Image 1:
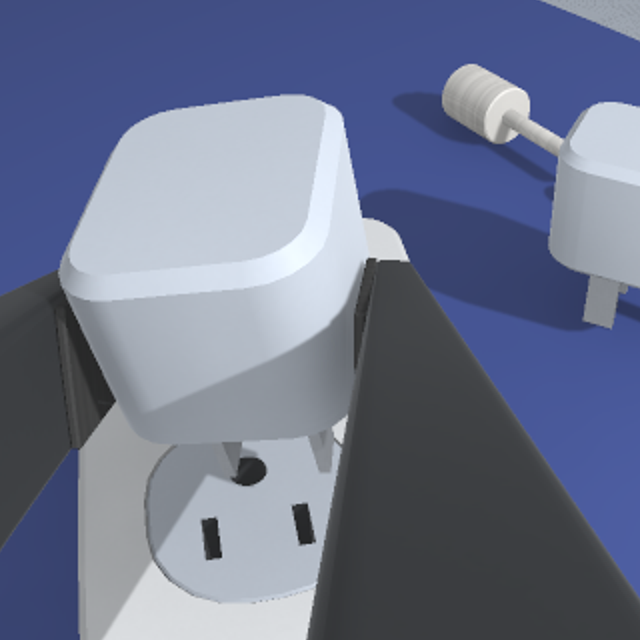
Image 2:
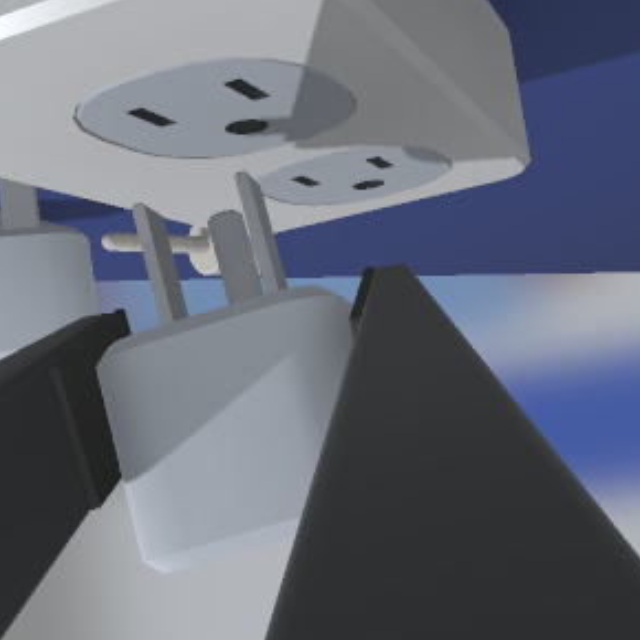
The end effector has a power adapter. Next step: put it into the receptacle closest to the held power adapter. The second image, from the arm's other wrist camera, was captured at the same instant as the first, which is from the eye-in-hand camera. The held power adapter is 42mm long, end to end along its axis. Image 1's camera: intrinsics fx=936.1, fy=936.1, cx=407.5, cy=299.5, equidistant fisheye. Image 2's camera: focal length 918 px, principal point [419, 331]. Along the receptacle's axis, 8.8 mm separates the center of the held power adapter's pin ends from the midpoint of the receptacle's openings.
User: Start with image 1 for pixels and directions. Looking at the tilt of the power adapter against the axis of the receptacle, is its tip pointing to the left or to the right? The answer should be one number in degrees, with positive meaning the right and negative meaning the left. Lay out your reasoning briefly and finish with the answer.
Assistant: Tip at [284, 428]
30 mm back along its center line: [228, 258]
If it were straight, that would be at [263, 250]
The difference has a component of 35.7 px to the left
At about 8.68 px/mm, that's 35.7 / 8.68 = 4.1 mm
Its rear end leans asin(4.1 / 30) = 8° that way, so its tip points to the right
So: 8
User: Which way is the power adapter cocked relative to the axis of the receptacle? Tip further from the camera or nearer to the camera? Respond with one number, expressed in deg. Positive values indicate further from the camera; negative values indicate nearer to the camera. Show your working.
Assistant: If it were straight, the power adapter would be seen about 43° from end-on
It's seen about 43° from end-on
Its rear end leans 43 - 43 = 0°
So: 0
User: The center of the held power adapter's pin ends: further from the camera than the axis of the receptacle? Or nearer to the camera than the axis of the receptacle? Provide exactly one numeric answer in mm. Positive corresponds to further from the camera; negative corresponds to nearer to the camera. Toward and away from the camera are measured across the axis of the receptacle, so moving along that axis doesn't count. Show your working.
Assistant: Image 1: tip at [284, 428], receptacle at [252, 502]
Image 2: tip at [210, 204], receptacle at [222, 115]
Let g be the gap along the axis, d the offset away from image 1's camera, and s the offset to the right in image 1
s ≈ 5.9 mm
In image 1 it looks 9.1 mm out along the axis: 0.63 g + 0.77 d - 0.03 s = 9.1
In image 2 it looks 10.6 mm out along the axis: 0.94 g + 0.29 d + 0.15 s = 10.6
Solving: g = 8.9 mm, d = 4.8 mm
So: 4.8
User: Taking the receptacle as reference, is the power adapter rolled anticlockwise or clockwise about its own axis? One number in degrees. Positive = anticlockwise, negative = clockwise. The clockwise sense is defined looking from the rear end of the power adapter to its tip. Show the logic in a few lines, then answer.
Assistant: Across its tip, its midline runs from [234, 431] to [335, 425]
Matched to the receptacle, that would run from [234, 441] to [335, 415]
So it's rolled about 15° clockwise
So: -15
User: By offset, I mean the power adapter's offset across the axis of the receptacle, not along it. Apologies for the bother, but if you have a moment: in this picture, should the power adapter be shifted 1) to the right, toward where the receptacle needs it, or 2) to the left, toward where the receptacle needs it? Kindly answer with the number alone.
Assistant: 2
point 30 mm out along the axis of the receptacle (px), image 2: [257, 363]
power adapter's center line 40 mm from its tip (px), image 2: [292, 516]
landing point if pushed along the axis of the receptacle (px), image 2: [200, 136]
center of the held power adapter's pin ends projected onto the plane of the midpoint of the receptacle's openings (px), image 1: [290, 471]
